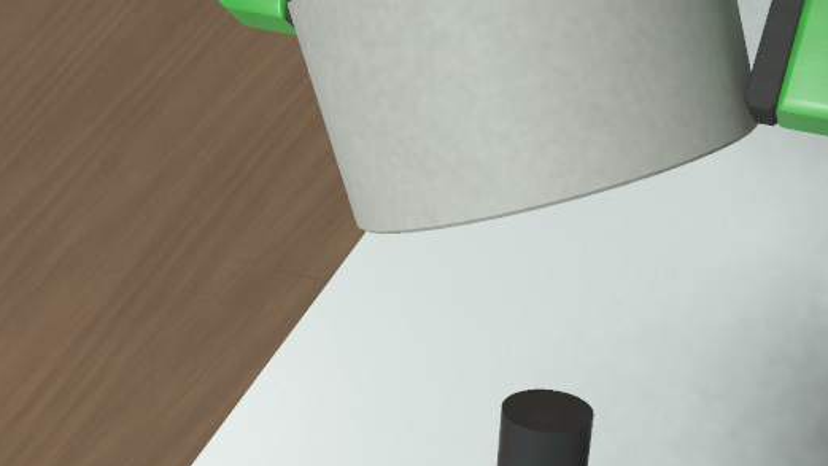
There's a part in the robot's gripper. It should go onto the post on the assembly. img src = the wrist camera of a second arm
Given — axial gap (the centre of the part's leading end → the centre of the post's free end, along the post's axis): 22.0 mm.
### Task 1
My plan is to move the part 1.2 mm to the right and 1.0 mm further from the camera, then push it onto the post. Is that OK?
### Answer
No. Swing the part's tail end 20° to the right and 8° nearer to the camera, pivoting on its leading end. Then make that move, and guide it straight on.

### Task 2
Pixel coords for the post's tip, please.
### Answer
(547, 410)

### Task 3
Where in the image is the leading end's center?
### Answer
(557, 171)

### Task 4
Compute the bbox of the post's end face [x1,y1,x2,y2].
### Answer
[501, 389, 593, 432]

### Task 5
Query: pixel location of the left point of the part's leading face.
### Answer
(361, 221)

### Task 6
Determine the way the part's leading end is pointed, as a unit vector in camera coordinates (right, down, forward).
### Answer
[0.25, 0.90, 0.35]

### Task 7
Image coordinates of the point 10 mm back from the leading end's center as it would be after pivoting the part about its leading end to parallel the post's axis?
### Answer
(569, 42)

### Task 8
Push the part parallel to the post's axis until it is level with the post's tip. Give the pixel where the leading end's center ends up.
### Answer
(534, 414)
